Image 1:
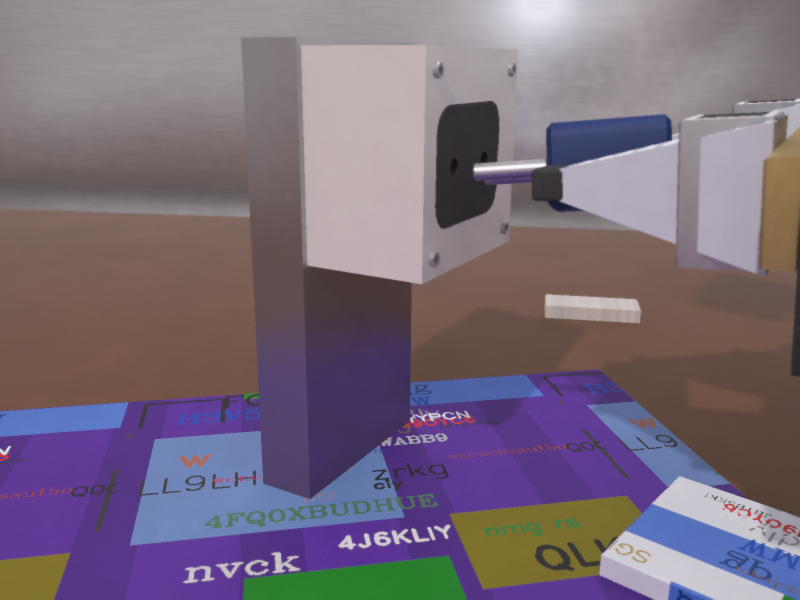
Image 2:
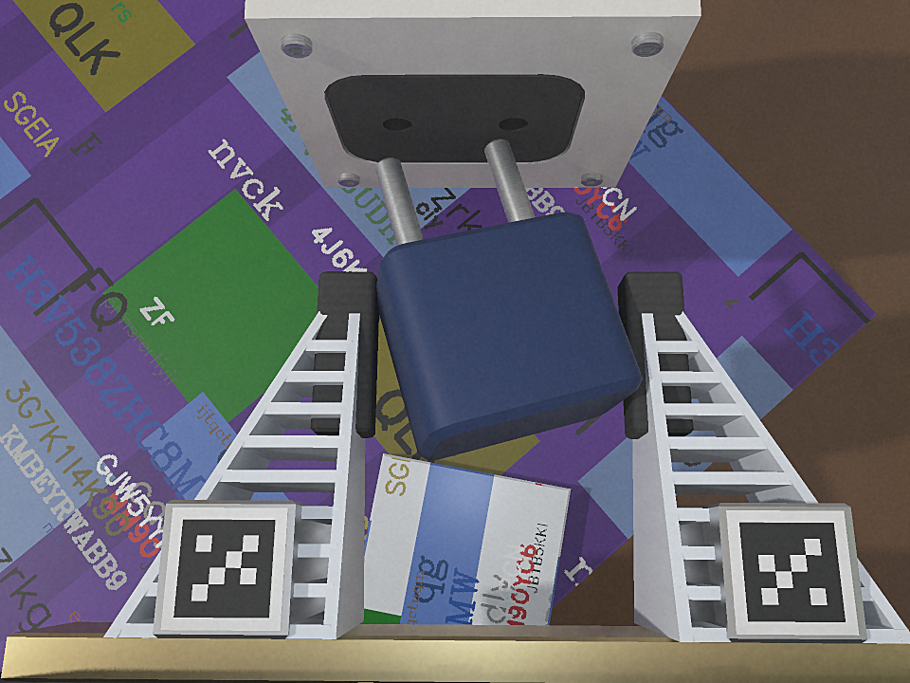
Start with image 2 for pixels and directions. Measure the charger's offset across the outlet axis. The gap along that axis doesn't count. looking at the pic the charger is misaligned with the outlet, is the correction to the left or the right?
to the right

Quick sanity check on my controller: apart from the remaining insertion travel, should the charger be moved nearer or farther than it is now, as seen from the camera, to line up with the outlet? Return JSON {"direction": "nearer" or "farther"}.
{"direction": "nearer"}

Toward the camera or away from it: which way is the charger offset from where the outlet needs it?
Away

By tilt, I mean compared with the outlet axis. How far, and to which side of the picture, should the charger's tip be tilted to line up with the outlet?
16° to the right

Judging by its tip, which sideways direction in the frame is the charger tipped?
Left

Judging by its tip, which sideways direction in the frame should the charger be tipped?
Right

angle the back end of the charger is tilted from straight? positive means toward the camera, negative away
+7°

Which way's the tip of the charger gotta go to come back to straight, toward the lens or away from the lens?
Toward

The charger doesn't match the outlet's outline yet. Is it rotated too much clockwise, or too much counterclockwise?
It's rotated too much clockwise.

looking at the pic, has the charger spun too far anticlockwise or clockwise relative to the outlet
clockwise

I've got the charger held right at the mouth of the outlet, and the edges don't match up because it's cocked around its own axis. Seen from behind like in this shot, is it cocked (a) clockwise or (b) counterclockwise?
a

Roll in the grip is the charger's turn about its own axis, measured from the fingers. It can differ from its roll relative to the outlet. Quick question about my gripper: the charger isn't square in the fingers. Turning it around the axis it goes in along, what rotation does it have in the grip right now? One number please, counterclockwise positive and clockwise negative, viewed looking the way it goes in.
-10°
